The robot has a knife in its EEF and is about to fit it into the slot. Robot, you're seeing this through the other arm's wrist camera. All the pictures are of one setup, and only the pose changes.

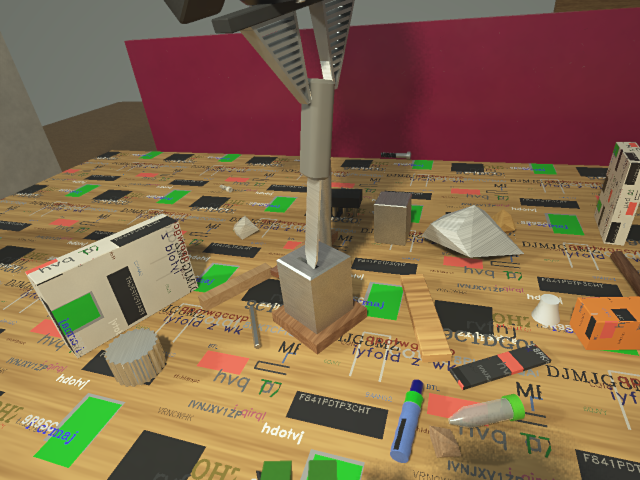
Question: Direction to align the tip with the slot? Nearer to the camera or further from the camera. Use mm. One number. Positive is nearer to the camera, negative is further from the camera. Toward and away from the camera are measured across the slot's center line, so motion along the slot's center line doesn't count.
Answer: -6.7

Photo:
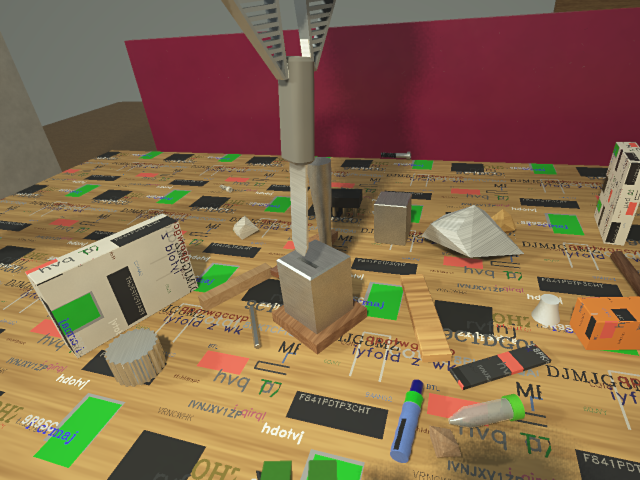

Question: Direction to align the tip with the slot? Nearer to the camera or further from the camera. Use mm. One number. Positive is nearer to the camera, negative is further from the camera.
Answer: -8.2

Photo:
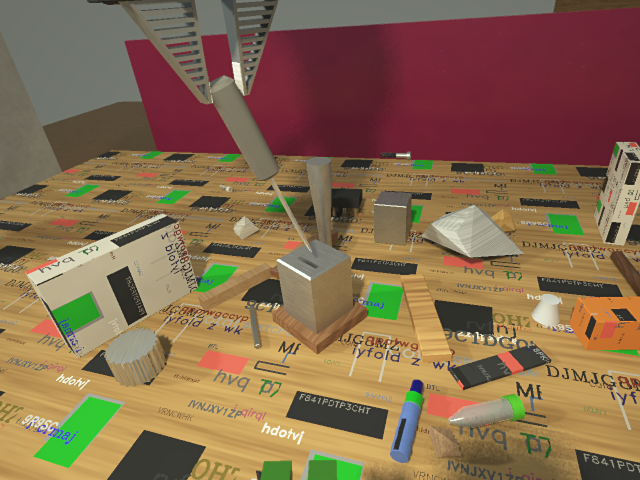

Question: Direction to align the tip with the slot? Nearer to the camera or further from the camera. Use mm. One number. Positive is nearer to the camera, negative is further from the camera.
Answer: -0.7

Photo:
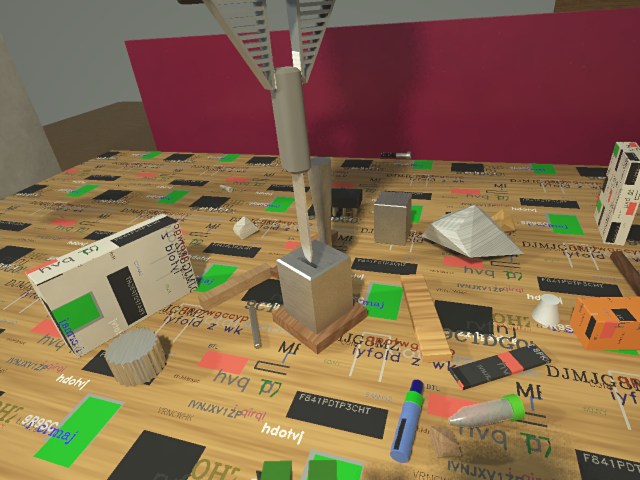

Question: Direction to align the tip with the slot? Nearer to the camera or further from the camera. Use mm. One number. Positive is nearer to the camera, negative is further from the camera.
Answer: -7.9

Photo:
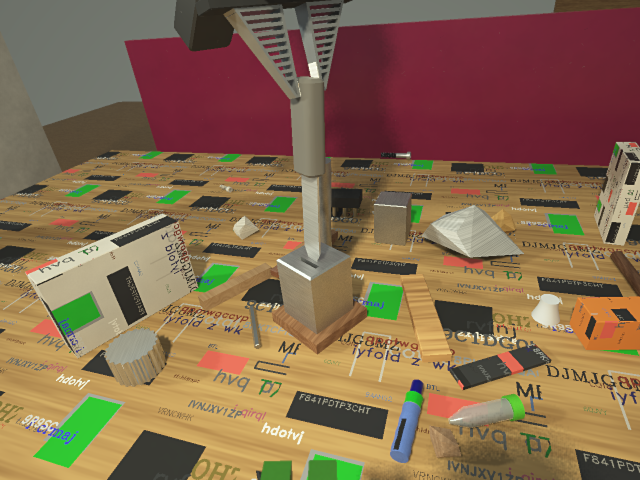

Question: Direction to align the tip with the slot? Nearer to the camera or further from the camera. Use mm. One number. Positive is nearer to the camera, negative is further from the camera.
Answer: 3.0

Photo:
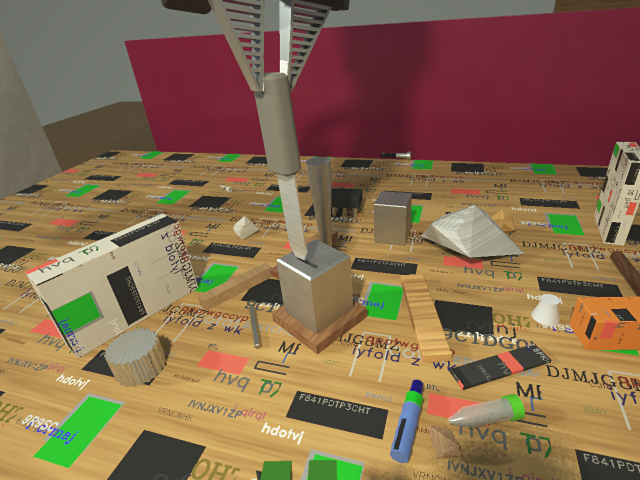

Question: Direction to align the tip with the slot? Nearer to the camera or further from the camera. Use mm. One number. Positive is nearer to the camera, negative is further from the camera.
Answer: -0.2

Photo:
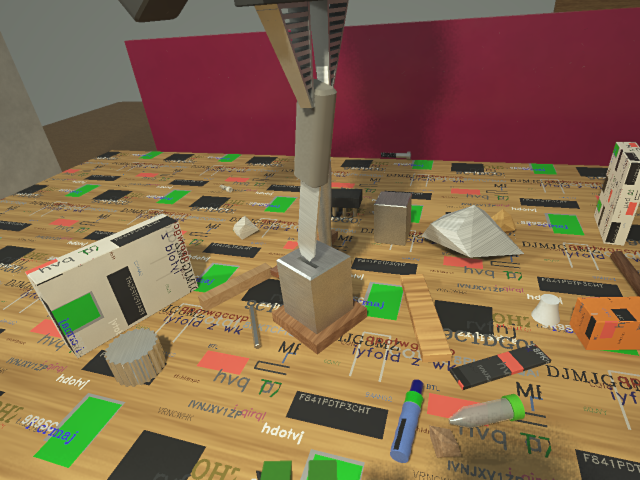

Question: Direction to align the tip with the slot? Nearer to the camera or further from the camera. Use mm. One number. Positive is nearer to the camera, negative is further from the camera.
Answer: 2.0

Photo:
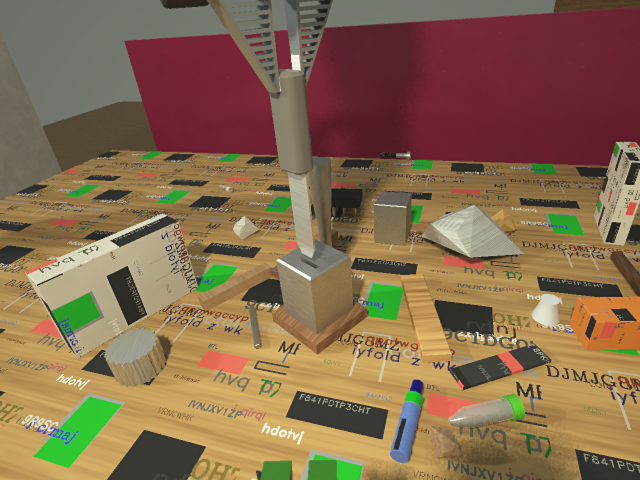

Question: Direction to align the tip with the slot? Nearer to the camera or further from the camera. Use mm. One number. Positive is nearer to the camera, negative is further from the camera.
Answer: 0.0
